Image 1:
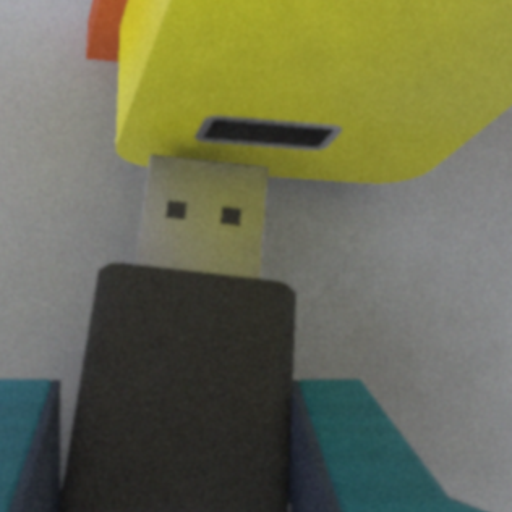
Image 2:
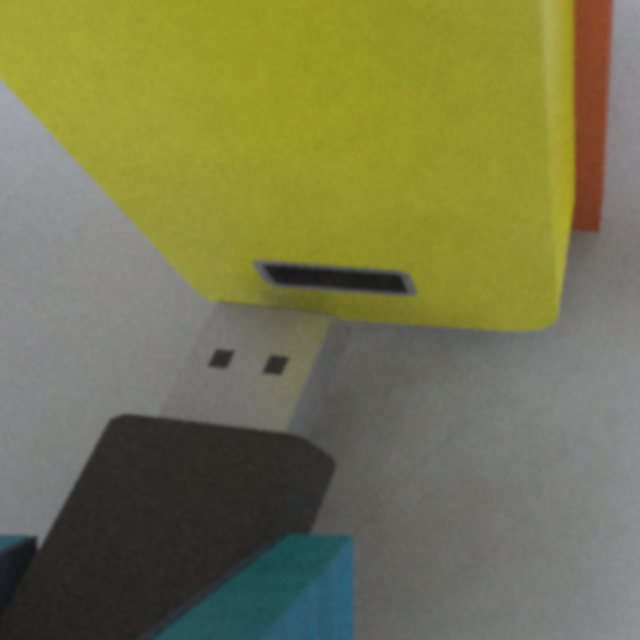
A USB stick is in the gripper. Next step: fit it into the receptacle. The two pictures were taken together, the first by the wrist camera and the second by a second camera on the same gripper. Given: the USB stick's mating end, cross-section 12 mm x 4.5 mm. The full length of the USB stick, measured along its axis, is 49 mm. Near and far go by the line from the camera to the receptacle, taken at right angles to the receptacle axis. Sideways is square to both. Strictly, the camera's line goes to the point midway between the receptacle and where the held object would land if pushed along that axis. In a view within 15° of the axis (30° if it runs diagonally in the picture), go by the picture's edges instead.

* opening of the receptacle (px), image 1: [267, 133]
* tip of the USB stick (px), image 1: [208, 168]
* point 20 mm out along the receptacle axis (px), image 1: [280, 342]
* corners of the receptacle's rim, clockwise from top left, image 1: [213, 118], [335, 128], [318, 147], [201, 138]
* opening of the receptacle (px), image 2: [337, 278]
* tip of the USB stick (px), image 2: [285, 315]
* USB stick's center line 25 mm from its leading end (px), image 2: [157, 593]
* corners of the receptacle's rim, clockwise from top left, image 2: [260, 263], [401, 273], [409, 293], [275, 283]
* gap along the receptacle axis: 2 mm
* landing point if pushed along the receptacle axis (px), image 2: [292, 292]
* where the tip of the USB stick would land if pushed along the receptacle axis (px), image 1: [207, 146]
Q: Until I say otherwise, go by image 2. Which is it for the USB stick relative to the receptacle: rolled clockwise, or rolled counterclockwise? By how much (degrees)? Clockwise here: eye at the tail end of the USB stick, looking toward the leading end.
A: counterclockwise, 11°
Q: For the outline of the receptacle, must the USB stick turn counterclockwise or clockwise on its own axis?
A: clockwise
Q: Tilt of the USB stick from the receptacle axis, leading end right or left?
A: right
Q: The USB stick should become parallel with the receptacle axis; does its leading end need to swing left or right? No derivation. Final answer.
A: left
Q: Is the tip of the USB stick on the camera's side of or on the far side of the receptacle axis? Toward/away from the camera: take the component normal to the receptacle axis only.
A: far side
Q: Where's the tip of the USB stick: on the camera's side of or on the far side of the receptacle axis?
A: far side
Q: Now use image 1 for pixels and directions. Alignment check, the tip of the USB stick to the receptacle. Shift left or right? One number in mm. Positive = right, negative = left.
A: 6
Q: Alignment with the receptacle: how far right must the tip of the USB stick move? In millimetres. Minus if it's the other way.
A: 6
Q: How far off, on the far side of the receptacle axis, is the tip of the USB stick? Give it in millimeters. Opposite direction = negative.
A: 3
